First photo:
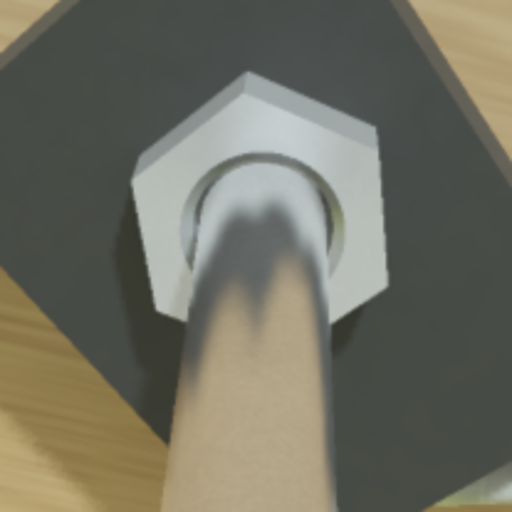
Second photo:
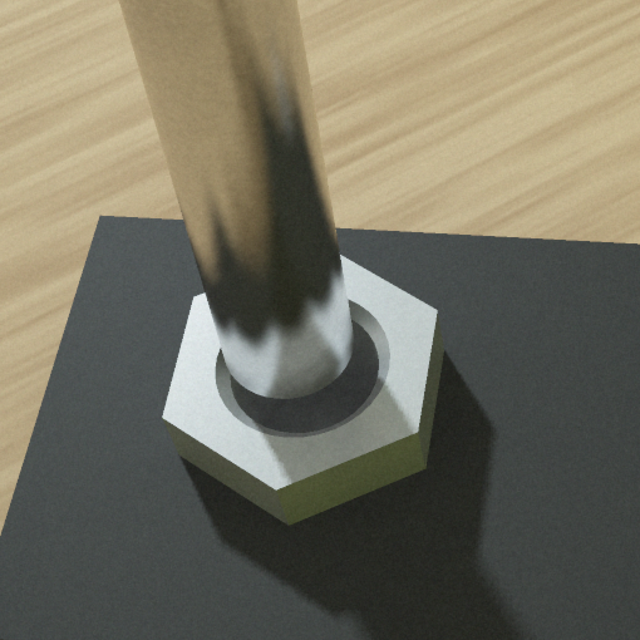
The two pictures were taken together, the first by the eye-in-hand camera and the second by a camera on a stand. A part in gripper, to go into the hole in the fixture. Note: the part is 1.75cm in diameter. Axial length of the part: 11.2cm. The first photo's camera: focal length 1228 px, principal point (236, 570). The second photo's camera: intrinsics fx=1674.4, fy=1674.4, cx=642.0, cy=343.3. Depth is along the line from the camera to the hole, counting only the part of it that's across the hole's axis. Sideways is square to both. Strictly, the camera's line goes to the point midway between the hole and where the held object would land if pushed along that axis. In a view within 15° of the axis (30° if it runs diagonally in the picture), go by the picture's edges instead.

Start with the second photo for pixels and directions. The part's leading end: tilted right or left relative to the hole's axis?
left
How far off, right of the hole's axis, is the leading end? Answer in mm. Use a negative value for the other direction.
-1.0
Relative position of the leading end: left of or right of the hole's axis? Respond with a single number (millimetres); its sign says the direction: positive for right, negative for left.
-1.0
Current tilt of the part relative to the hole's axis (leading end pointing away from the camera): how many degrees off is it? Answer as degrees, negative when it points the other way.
2
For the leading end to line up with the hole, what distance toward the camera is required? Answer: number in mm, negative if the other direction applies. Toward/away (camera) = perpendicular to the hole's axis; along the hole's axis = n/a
2.2
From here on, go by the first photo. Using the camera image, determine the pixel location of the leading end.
(263, 224)
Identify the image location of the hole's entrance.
(262, 234)
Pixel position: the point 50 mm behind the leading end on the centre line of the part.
(253, 426)
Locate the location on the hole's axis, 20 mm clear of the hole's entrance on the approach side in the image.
(256, 296)
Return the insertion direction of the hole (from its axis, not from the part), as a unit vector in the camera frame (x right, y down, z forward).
[0.05, -0.61, 0.79]
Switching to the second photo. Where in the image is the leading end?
(288, 343)
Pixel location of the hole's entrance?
(302, 362)
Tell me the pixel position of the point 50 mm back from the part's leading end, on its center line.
(232, 98)
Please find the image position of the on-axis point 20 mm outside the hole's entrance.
(276, 275)
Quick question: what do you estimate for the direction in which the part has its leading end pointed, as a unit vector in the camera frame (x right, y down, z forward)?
[-0.05, 0.54, 0.84]
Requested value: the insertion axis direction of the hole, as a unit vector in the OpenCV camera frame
[0.00, 0.56, 0.83]
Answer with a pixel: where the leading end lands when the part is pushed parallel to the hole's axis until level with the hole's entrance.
(291, 352)
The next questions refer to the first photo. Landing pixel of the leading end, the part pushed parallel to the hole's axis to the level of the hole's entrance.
(263, 218)
